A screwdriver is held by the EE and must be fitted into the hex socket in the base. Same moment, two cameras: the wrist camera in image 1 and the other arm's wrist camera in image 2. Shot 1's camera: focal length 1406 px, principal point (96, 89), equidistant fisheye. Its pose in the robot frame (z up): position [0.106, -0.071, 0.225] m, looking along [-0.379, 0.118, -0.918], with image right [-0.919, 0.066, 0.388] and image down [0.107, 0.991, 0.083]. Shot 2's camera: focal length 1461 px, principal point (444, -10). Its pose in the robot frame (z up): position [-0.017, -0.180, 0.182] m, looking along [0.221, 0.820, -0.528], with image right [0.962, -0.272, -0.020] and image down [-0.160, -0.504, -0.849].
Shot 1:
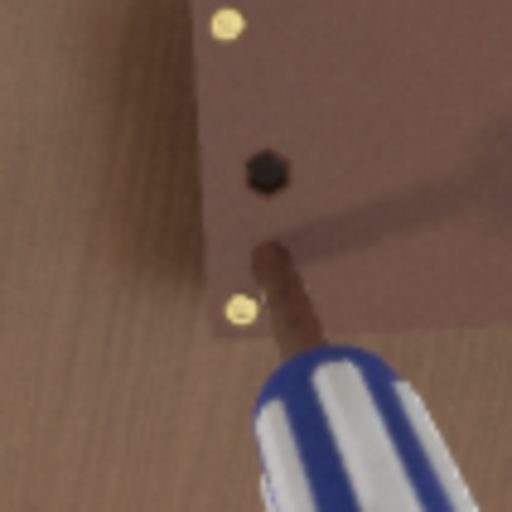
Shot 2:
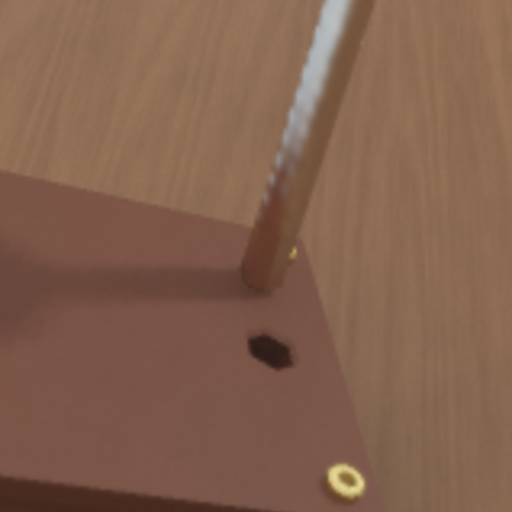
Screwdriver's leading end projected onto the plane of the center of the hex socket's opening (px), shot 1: (269, 257)
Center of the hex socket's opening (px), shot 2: (272, 348)
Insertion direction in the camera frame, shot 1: [0.12, -0.13, 0.99]
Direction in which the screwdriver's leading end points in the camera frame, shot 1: [-0.02, -0.24, 0.97]
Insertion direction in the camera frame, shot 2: [-0.46, 0.82, 0.35]
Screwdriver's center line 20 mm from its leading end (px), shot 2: (296, 165)
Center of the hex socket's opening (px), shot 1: (267, 173)
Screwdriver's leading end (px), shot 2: (259, 280)
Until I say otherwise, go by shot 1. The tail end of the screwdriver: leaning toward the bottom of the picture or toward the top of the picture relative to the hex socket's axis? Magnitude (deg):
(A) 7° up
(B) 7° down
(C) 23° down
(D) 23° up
B
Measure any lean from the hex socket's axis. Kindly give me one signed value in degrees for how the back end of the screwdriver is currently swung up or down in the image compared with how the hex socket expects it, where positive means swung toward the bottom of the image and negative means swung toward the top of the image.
+7°
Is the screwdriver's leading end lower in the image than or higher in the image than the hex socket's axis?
Lower
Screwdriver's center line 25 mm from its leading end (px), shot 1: (293, 318)
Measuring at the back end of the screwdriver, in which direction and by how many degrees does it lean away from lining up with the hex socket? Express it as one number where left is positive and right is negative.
-8°
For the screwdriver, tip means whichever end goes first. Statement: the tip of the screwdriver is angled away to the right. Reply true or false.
false
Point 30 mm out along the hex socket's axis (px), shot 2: (365, 186)
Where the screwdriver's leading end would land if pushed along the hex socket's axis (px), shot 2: (257, 283)
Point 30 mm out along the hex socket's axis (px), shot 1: (268, 213)
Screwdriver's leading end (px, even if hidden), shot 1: (269, 258)
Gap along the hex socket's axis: 0.6 mm
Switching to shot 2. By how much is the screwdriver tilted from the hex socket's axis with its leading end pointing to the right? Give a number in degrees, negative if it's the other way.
10
